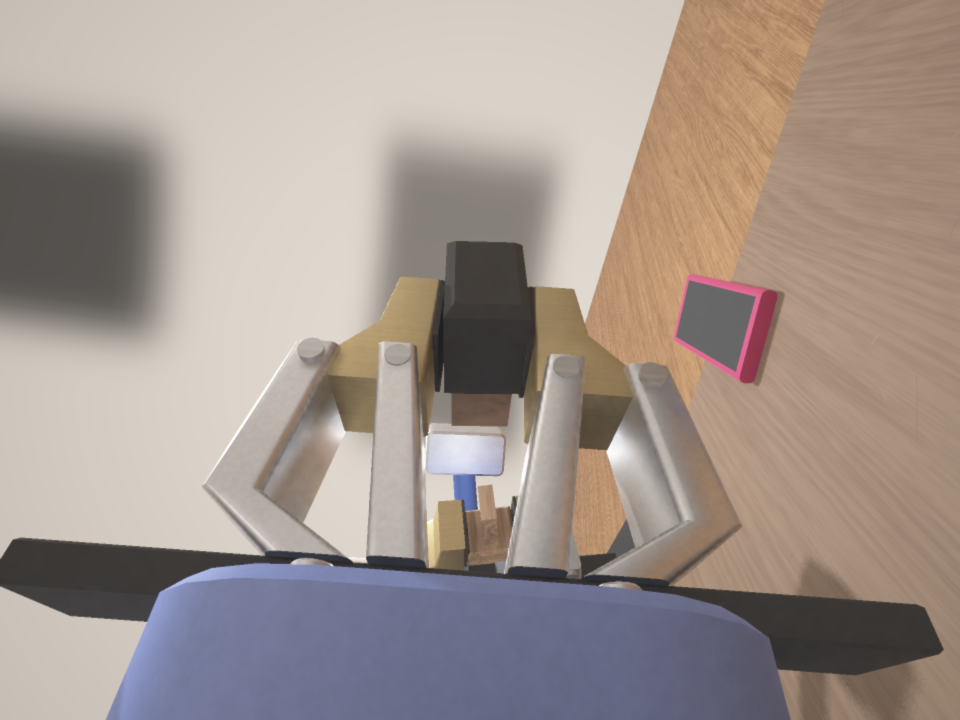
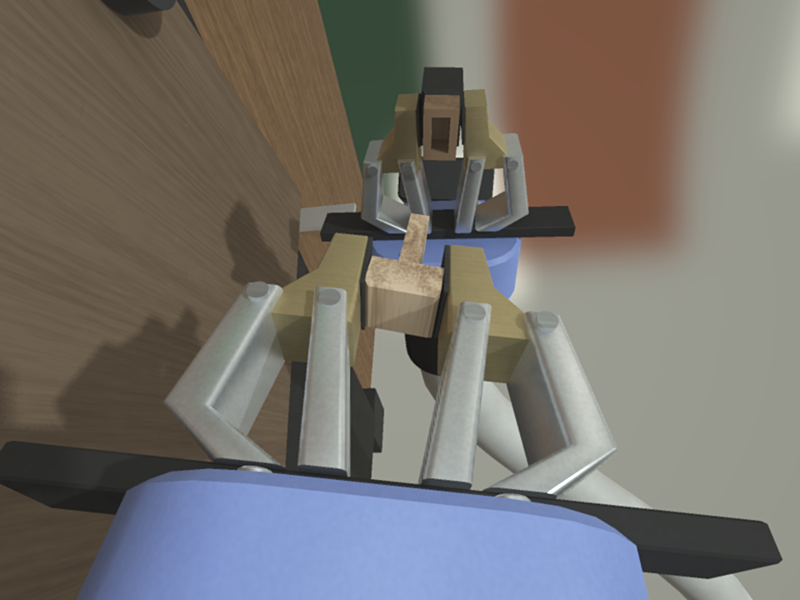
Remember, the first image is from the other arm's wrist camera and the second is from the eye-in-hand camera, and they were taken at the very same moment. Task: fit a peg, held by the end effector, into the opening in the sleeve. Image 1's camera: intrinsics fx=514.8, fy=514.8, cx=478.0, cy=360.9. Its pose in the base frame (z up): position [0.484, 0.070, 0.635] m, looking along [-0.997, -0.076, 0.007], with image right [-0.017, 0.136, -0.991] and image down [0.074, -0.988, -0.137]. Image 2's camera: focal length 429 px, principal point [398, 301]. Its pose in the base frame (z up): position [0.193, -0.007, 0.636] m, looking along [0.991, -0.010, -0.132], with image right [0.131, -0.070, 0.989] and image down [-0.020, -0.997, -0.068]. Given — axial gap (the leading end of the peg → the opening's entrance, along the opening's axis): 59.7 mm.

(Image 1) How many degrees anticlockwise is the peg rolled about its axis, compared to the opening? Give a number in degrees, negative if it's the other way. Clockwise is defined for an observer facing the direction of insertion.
-5

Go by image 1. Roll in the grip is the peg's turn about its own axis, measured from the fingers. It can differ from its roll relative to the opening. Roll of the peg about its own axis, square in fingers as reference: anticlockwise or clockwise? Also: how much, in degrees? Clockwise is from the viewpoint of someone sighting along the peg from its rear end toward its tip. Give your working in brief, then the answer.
Across its tip, its midline runs from [479, 502] to [494, 500]
Square in the fingers, that would run from [479, 502] to [494, 500]
So it's rolled about 0°
Answer: 0 deg

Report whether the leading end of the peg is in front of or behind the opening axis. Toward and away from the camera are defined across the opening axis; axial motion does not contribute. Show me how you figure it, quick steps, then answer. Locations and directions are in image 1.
Tip at [486, 501], opening at [478, 392]
Gap along the axis ≈ 59.7 mm
Pushed straight in, it lands at [499, 386]
Its miss has a component of 7.6 px away from the viewer
Scale that way ≈ 3.11 px/mm
Offset = 7.6 / 3.11 = 2.4 mm
Answer: Behind

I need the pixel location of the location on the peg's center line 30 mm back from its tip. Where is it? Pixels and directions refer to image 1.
[490, 540]

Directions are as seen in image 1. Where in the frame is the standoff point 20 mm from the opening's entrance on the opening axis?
[475, 438]

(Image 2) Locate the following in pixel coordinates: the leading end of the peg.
[418, 232]

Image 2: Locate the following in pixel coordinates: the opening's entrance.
[440, 135]

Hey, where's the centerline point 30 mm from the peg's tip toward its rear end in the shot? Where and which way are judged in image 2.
[399, 311]

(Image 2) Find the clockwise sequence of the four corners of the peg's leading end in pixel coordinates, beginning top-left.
[411, 213], [429, 216], [424, 249], [407, 246]

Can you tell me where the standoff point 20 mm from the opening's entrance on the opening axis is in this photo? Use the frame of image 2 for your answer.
[439, 164]

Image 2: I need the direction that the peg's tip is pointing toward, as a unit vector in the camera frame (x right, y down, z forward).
[0.18, -0.74, 0.64]

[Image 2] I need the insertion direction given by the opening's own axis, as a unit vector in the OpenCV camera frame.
[0.09, -0.75, 0.66]

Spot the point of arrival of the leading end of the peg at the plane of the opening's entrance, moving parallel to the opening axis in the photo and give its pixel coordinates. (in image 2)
[426, 130]

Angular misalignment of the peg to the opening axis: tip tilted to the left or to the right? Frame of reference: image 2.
Right

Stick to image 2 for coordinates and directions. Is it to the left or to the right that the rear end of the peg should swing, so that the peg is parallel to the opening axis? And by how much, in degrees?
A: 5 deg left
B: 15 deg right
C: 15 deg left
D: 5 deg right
D
